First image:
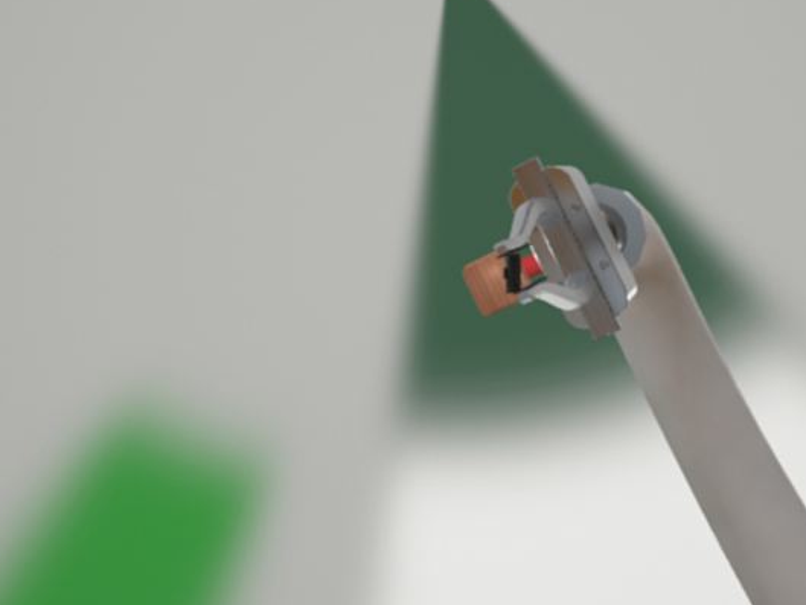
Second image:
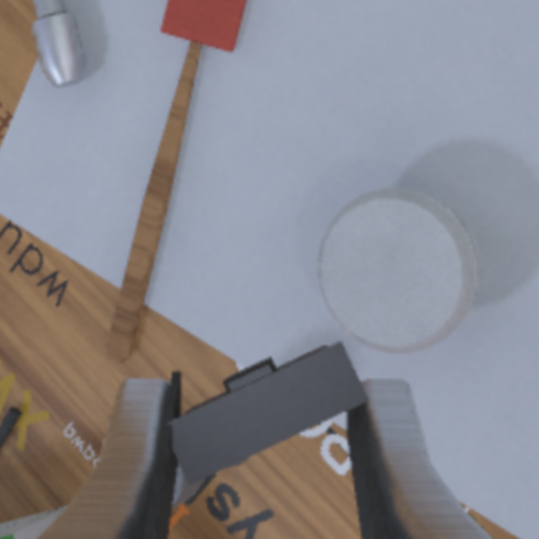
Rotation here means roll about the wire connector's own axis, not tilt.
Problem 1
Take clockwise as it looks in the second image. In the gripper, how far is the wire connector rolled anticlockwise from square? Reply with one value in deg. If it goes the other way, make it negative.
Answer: +25
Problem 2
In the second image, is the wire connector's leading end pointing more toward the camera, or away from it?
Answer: away
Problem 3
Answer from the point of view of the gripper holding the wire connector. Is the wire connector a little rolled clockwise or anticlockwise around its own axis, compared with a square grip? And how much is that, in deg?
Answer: anticlockwise, 25°
